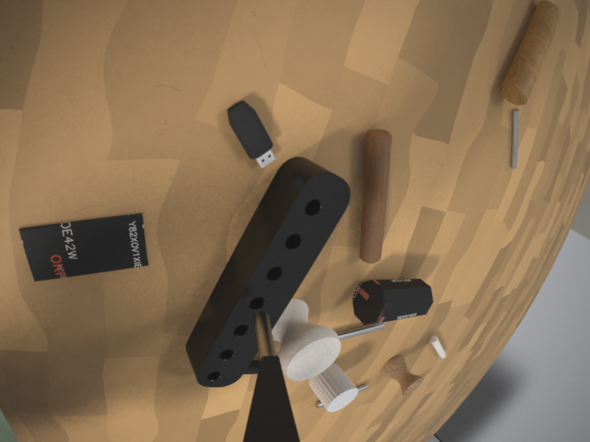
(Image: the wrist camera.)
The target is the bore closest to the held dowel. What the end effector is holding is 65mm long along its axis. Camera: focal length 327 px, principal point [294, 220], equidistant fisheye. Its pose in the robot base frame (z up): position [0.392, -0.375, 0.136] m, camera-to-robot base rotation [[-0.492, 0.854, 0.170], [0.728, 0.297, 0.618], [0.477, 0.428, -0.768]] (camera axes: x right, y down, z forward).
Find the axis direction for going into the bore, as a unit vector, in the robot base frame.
[0.00, 0.00, -1.00]
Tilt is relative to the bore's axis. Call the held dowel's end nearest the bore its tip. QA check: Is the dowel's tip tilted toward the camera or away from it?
The tip is tilted 16° away from the camera.
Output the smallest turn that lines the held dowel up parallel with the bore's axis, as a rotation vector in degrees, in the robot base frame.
[-20, -1, 0]
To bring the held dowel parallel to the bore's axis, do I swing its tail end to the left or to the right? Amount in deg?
right, 13°
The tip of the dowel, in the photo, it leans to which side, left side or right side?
right
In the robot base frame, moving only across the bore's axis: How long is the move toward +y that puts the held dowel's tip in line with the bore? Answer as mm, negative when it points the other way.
2.4
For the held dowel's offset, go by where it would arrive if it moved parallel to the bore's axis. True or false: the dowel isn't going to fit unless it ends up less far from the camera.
False
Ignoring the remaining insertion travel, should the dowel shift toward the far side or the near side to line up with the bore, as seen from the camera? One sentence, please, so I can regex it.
It should shift toward the far side.
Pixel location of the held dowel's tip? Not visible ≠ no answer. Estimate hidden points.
[261, 318]
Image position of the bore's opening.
[257, 304]
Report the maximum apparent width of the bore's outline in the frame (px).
16 px
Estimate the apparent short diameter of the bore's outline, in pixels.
11 px
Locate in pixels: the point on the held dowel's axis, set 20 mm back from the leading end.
[265, 345]
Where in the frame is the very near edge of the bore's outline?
[254, 299]
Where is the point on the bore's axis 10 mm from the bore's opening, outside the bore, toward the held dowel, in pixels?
[265, 317]
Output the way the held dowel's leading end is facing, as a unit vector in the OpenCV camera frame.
[-0.19, -0.32, 0.93]
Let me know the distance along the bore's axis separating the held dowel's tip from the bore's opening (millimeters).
10.2 mm
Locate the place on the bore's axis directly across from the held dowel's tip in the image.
[265, 317]
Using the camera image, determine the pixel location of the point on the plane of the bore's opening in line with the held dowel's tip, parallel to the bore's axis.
[252, 304]
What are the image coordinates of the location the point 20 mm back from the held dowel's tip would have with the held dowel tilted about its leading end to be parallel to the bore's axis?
[280, 347]
